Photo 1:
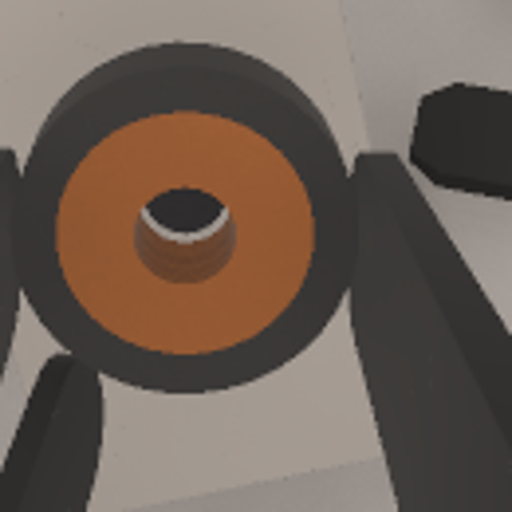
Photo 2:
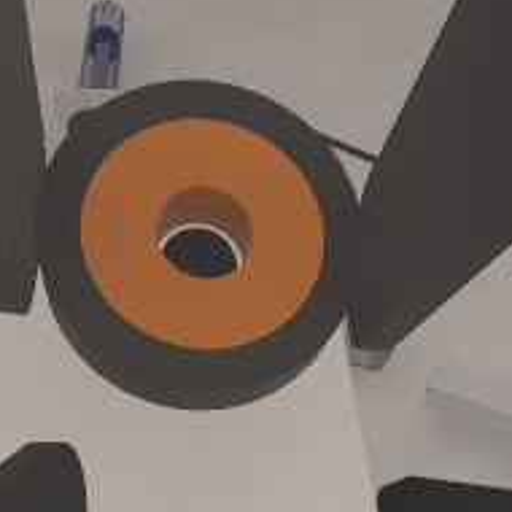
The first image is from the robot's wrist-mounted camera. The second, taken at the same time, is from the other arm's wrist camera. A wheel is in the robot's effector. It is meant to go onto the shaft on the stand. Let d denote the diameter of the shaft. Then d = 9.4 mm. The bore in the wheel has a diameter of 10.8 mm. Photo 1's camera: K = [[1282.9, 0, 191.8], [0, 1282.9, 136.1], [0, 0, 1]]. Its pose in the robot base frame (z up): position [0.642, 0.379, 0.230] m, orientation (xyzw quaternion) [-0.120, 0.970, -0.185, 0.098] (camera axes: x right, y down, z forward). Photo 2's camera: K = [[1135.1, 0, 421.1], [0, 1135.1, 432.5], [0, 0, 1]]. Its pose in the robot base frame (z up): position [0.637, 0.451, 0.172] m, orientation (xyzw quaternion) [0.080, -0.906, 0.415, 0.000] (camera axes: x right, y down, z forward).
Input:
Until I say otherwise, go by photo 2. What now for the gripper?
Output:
It's lined up and straight, so guide it straight on.
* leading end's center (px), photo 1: (185, 197)
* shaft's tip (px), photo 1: (185, 194)
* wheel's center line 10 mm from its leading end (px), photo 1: (185, 228)
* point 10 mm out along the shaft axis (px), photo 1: (184, 225)
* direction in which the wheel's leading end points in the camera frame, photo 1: [0.00, -0.28, 0.96]
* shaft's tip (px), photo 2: (198, 264)
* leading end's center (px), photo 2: (198, 266)
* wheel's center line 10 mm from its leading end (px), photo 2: (203, 239)
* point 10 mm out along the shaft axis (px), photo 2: (203, 237)
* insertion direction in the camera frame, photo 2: [-0.25, 0.16, 0.95]
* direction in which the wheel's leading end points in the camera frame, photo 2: [-0.25, 0.16, 0.95]
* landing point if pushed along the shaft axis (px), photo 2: (198, 266)
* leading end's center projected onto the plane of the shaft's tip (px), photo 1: (185, 197)
